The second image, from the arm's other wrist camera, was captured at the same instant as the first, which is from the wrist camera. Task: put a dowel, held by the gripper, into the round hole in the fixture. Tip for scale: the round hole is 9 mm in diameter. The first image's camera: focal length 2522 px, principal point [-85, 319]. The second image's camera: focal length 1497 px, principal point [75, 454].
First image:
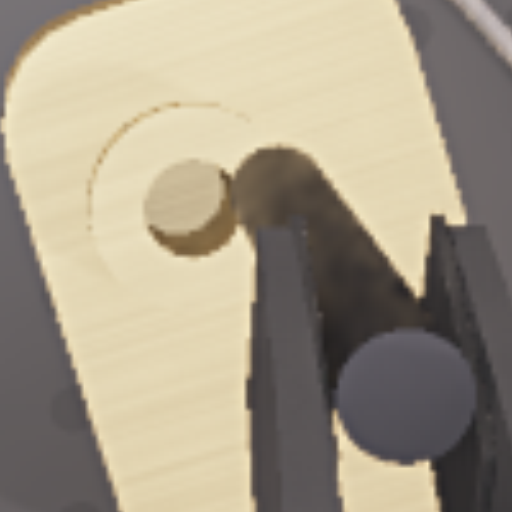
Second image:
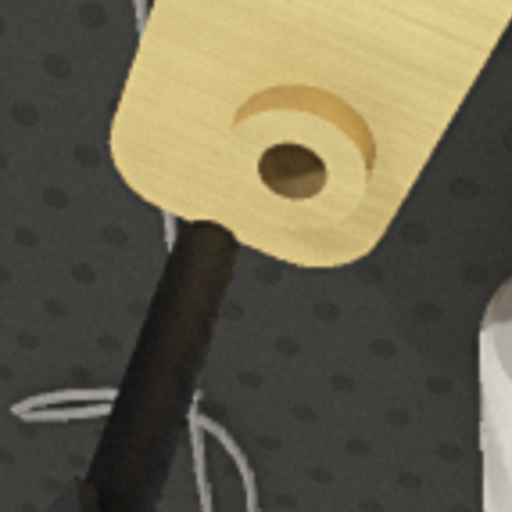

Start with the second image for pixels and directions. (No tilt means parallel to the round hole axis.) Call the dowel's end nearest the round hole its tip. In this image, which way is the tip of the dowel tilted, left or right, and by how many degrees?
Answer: Left, 2 degrees

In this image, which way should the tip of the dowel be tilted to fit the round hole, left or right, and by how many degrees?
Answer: Right, 2 degrees

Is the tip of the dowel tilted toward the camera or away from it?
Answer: away
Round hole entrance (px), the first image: [193, 208]
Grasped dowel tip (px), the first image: [277, 192]
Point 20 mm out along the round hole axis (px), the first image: [210, 230]
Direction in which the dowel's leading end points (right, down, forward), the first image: [0.03, -0.22, 0.97]
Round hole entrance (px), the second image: [292, 171]
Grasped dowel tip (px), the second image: [207, 246]
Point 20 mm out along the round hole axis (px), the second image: [253, 279]
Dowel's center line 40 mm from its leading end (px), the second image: [123, 486]
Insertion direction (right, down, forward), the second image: [0.31, -0.74, 0.59]
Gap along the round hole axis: 17.0 mm
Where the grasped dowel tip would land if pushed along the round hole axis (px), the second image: [242, 157]
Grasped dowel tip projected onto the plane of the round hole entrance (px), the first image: [258, 176]

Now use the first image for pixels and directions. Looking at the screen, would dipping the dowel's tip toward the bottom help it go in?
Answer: Yes

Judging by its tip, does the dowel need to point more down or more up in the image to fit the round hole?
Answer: down

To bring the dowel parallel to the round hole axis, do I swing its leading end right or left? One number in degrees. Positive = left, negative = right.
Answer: 0

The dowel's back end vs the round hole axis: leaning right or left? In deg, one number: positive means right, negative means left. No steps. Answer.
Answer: 0
